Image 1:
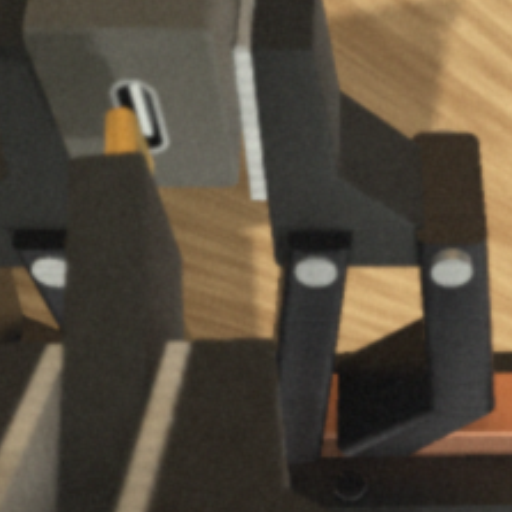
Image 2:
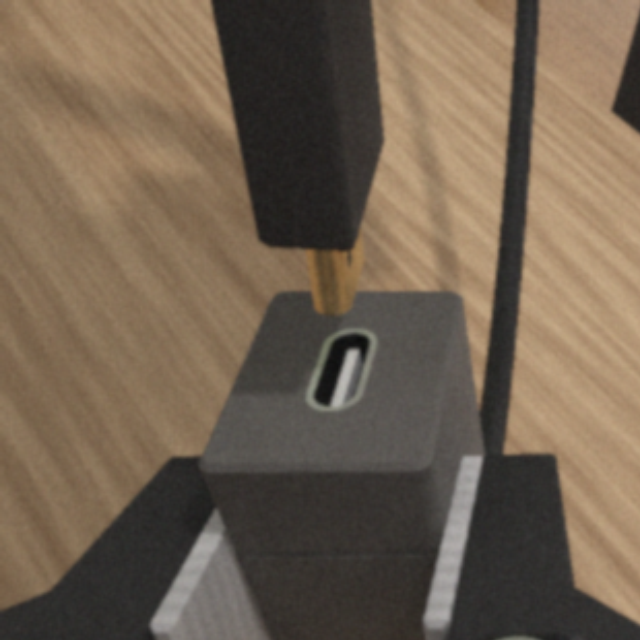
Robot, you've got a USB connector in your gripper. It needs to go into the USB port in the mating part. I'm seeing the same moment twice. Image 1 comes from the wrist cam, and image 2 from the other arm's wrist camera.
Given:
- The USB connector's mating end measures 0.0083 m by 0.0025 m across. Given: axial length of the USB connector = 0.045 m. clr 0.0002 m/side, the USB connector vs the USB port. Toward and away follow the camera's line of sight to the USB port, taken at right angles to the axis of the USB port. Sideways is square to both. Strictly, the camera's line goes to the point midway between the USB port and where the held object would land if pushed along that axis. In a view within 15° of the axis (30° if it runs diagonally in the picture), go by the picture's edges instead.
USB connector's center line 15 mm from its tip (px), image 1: [129, 292]

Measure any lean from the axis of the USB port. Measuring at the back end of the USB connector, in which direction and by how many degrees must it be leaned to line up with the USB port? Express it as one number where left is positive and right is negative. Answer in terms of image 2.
+4°

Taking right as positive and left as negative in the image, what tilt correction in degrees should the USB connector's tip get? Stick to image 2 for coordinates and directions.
4°
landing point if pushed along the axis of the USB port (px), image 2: [354, 341]
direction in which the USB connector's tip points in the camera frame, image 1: [-0.12, -0.90, 0.43]
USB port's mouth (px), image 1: [140, 117]
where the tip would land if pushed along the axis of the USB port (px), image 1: [135, 92]
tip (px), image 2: [340, 284]

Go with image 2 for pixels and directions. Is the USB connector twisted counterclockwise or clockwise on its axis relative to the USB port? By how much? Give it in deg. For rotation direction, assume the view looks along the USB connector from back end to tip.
2° counterclockwise

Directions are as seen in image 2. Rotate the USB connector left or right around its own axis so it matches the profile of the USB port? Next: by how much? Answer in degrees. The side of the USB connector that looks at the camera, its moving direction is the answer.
2° left
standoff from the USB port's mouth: 5 mm
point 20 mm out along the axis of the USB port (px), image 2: [272, 91]

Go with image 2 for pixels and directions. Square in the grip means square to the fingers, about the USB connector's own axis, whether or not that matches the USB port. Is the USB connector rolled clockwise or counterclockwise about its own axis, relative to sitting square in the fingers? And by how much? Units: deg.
0°
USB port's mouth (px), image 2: [342, 368]
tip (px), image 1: [130, 138]

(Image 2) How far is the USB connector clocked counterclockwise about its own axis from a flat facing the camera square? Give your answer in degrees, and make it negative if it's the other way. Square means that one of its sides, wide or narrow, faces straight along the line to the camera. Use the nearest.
-13
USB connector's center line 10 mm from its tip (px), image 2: [321, 150]

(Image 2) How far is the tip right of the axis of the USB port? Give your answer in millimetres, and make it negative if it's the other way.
1

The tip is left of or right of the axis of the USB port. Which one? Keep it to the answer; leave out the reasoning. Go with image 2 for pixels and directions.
right

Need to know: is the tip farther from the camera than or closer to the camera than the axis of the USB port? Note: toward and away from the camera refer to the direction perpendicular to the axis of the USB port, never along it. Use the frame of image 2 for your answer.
farther

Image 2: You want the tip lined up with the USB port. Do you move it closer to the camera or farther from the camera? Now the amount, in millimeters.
3 mm closer

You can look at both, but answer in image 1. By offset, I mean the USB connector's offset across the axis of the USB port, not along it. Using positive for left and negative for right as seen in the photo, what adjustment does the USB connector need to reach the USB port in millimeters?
-1 mm

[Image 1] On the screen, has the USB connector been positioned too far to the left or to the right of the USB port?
It has been positioned too far to the left.
